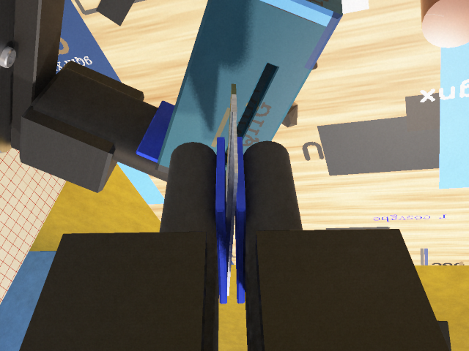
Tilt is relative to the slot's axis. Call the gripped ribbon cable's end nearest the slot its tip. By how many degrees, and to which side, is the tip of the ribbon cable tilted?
7.3° to the left
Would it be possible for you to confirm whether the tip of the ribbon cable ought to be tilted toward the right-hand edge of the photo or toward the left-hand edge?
It ought to be tilted toward the right-hand edge.
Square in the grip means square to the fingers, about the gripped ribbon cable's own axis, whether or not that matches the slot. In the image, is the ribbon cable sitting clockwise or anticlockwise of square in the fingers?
clockwise
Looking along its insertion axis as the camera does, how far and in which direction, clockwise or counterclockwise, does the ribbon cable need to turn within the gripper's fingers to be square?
It needs to turn 3.4° counterclockwise in the fingers.
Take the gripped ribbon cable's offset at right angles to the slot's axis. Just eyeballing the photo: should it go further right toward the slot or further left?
It should go further right.
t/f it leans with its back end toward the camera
true
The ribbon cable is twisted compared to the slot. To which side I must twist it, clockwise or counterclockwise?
Clockwise
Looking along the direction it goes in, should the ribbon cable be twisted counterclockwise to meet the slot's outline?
No.
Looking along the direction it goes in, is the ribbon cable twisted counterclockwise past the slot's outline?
Yes.
